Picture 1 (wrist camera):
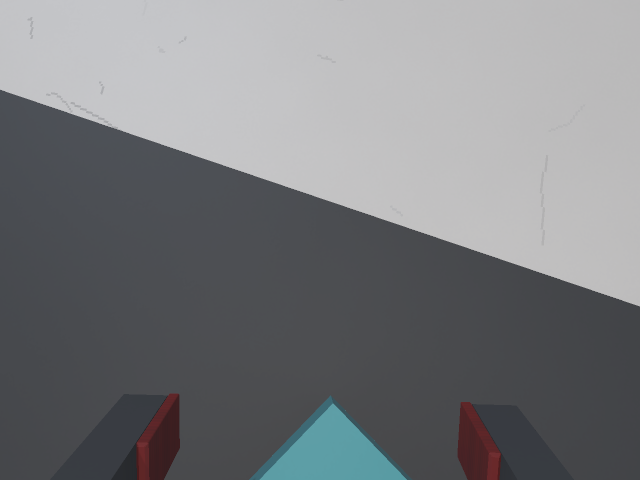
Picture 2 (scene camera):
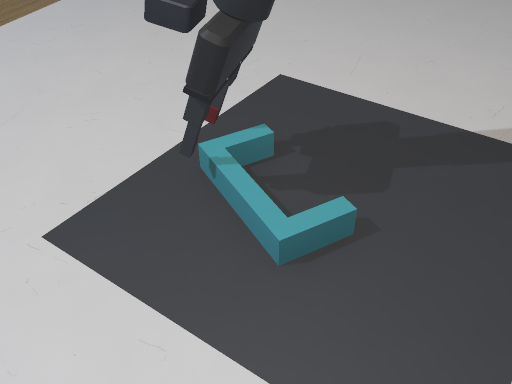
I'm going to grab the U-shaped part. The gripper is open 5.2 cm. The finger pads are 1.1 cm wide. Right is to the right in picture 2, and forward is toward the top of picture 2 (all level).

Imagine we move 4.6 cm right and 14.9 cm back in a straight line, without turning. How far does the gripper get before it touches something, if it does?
All the way
